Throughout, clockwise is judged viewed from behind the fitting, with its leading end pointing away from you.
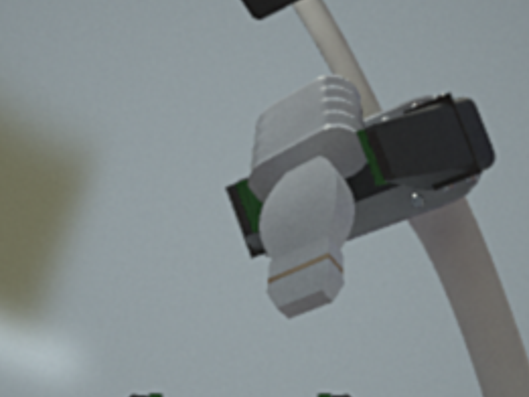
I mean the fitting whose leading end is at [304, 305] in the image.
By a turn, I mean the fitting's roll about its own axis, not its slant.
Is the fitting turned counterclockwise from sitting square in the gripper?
No
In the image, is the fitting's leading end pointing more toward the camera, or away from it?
Toward
